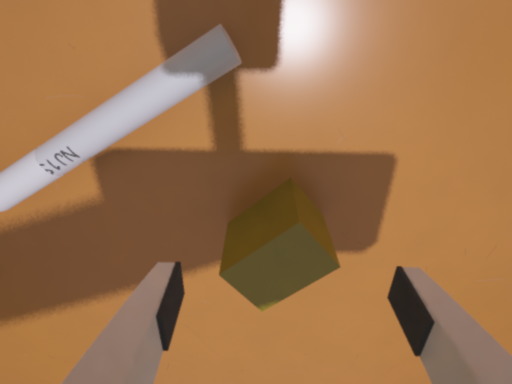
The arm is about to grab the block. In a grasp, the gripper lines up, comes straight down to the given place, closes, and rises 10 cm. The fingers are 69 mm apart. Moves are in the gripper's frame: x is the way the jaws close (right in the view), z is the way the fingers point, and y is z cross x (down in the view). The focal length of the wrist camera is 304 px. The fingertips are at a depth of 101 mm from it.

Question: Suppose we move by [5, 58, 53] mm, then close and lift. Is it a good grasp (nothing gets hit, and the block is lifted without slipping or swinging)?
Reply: No
